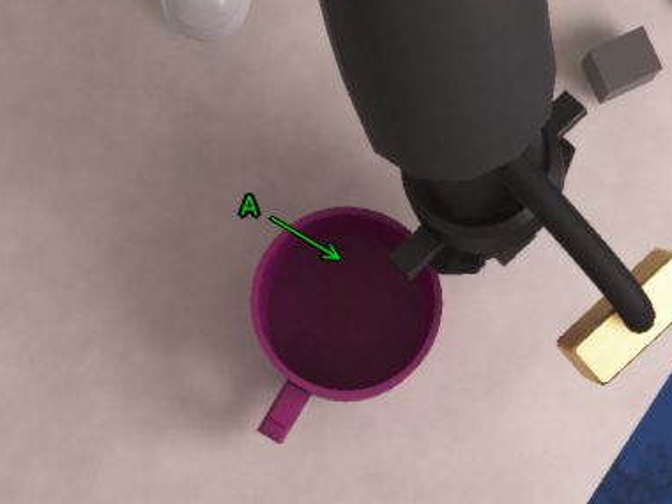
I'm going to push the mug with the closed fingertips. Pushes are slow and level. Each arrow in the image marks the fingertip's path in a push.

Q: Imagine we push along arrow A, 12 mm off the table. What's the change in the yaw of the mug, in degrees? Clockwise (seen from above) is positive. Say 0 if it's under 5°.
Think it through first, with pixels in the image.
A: The push goes from (271, 218) to (338, 258).
In the image, it goes mostly right.
The center of mass is at (340, 320).
The push's line passes above the center of mass.
Pushing right, above the center of mass, turns it clockwise.
Answer: 14
